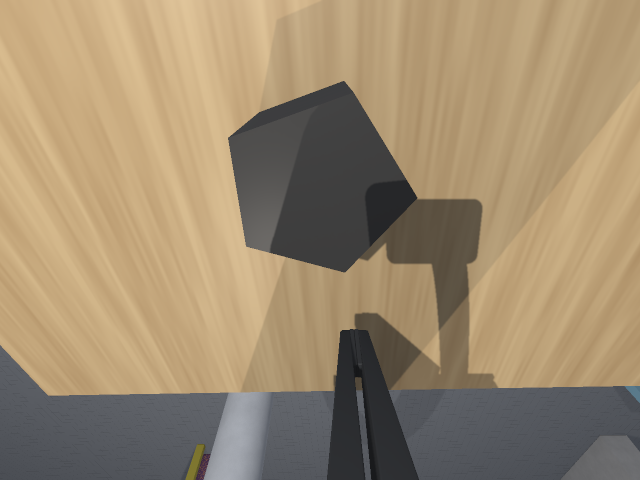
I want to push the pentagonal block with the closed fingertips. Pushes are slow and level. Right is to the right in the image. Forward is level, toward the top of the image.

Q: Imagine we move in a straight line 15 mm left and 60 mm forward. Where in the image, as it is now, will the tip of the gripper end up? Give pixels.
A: (322, 217)

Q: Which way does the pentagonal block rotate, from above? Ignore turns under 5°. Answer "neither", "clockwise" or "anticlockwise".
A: neither
